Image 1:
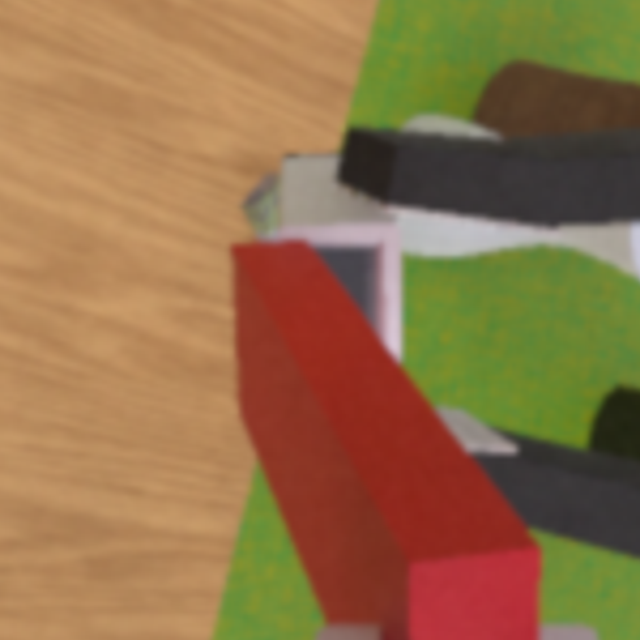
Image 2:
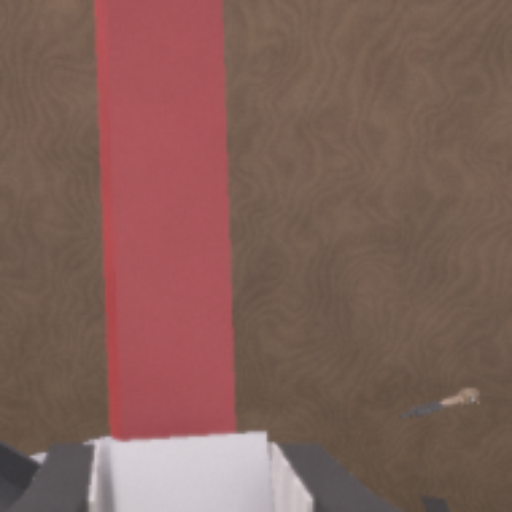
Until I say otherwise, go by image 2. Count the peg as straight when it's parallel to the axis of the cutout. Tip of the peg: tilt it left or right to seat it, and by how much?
Right by 4°
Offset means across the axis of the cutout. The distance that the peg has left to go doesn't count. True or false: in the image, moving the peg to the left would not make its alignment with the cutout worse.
False
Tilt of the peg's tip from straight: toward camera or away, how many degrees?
Away, 9°
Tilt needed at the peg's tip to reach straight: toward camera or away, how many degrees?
Toward, 9°
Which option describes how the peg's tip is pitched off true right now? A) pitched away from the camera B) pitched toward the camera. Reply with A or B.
A
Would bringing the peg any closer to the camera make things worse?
No
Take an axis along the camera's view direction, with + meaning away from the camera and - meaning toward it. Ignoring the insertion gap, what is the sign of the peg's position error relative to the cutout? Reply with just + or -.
+
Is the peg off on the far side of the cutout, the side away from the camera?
Yes
